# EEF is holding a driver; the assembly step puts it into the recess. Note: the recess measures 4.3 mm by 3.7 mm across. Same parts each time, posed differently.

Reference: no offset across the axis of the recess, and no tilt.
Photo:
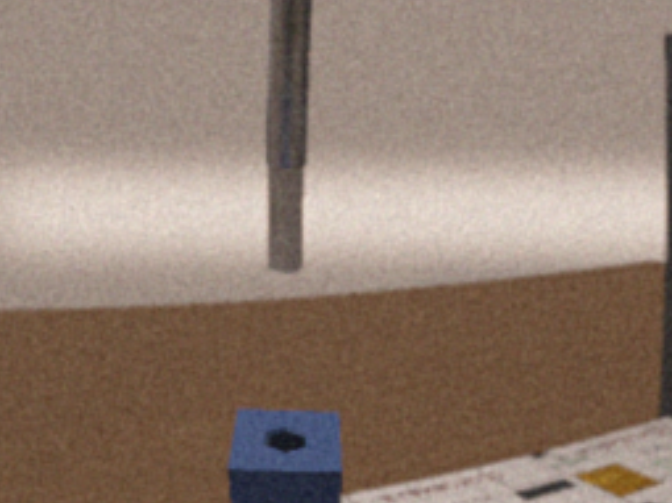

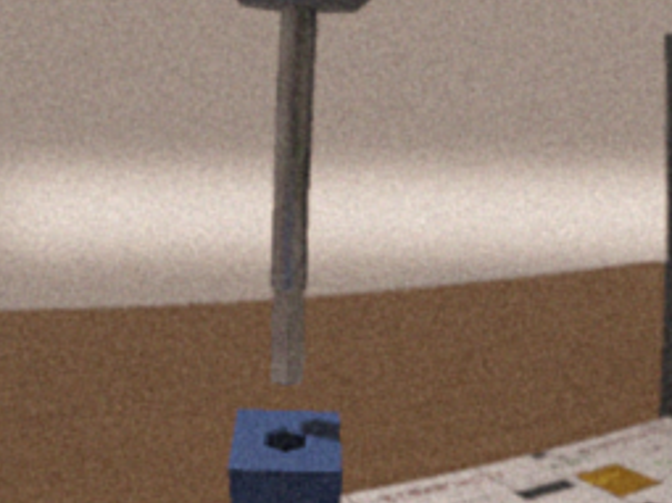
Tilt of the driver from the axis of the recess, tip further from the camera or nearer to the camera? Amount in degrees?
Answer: 8.0° nearer

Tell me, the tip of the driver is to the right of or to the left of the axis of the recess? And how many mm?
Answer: 0.2 mm right

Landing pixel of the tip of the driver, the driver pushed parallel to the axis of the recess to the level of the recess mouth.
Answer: [288, 419]
